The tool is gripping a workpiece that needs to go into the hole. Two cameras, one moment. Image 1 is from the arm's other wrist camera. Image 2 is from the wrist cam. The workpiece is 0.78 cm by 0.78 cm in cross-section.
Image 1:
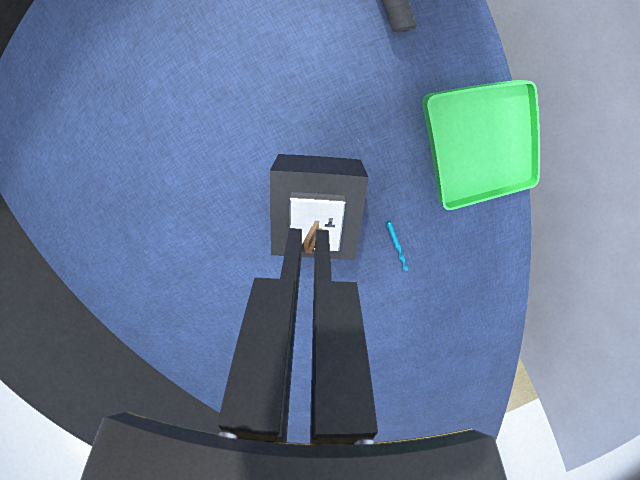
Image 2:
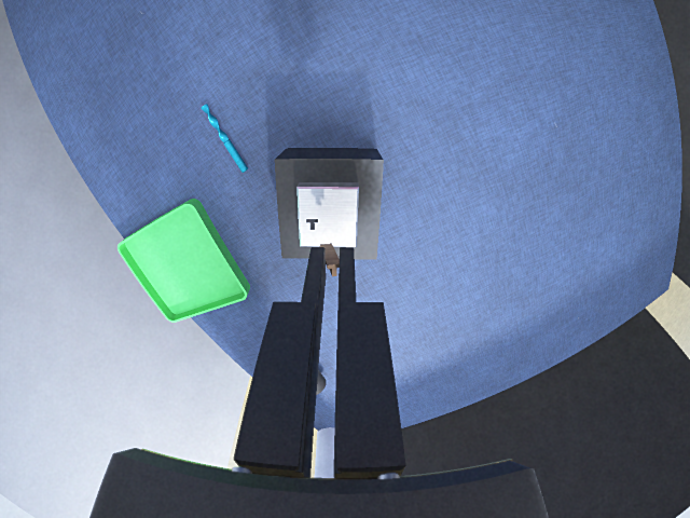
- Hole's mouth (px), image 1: (330, 222)
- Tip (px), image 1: (317, 225)
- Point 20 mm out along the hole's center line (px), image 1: (331, 237)
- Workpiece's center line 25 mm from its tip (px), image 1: (307, 245)
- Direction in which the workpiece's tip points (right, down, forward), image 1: [0.23, -0.53, 0.82]
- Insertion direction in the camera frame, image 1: [0.00, -0.54, 0.84]
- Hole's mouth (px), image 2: (312, 224)
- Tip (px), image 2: (325, 249)
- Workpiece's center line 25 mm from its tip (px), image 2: (333, 268)
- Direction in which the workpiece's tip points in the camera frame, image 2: [-0.23, -0.48, 0.85]
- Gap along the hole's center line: 19.7 mm
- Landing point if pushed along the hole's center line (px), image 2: (327, 235)
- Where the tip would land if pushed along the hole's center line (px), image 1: (317, 212)
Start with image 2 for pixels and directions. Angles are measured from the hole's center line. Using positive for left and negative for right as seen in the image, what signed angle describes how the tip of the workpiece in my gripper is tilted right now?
13°
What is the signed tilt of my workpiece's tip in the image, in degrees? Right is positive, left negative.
-13°
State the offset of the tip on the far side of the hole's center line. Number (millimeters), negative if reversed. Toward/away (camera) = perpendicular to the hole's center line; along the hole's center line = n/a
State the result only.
6.3
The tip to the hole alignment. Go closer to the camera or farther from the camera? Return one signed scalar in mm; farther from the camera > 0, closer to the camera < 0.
-6.3
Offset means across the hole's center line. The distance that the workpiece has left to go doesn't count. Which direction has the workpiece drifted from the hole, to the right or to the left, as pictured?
It has drifted to the right.
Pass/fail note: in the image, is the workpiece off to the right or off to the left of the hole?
Off to the right
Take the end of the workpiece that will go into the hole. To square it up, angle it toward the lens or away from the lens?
Toward the lens
